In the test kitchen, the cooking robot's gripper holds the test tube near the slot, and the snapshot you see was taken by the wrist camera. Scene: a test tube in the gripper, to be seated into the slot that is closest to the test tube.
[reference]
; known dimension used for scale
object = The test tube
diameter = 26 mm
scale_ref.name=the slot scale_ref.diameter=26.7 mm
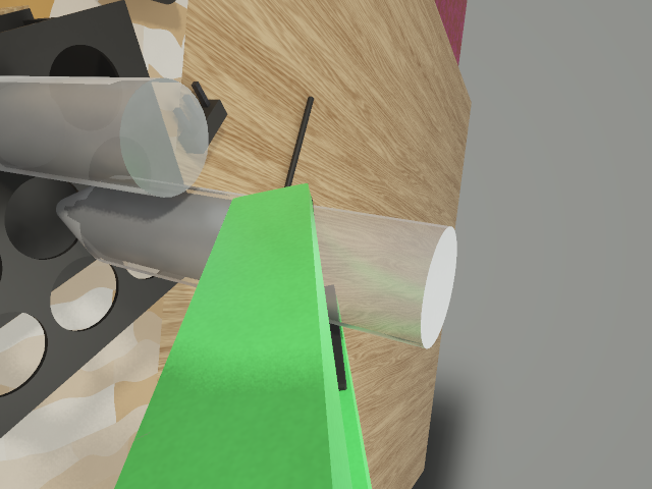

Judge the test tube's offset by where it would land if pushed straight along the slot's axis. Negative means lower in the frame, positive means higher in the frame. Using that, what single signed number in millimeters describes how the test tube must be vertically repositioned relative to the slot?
-3.9 mm
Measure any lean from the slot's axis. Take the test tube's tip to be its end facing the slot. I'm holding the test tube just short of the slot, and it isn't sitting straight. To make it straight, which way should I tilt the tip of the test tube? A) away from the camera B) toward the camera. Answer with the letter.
A
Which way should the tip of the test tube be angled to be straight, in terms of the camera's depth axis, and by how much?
Away from the camera, 2°
